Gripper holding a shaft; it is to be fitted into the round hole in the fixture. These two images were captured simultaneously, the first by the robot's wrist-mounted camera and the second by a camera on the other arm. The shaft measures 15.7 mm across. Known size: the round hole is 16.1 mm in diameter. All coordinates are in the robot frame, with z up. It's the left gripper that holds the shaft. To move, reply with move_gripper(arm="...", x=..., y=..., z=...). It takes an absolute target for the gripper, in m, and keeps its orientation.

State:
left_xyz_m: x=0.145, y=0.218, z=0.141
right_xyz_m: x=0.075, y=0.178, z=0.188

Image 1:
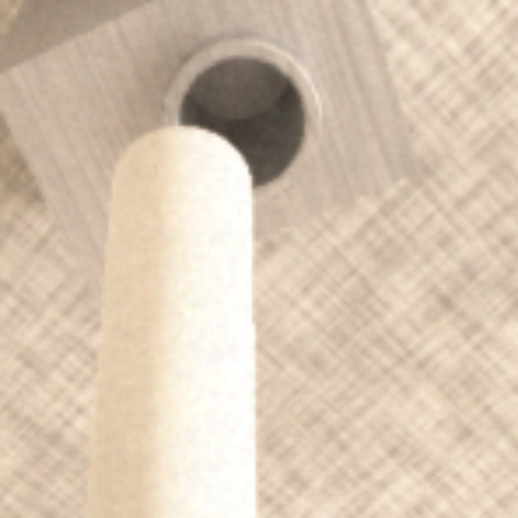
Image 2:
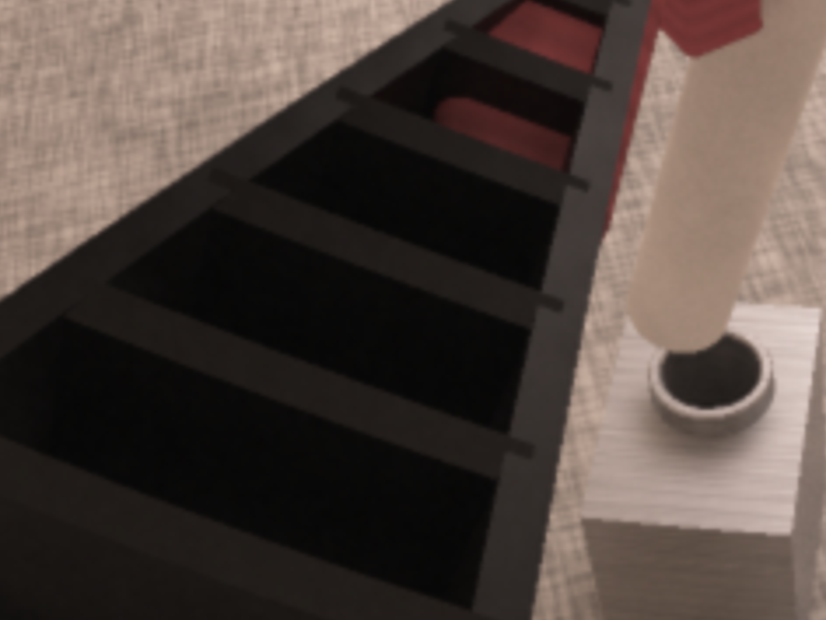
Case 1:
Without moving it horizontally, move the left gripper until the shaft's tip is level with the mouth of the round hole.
move_gripper(arm="left", x=0.145, y=0.218, z=0.119)
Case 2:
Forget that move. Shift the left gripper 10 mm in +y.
move_gripper(arm="left", x=0.145, y=0.228, z=0.141)
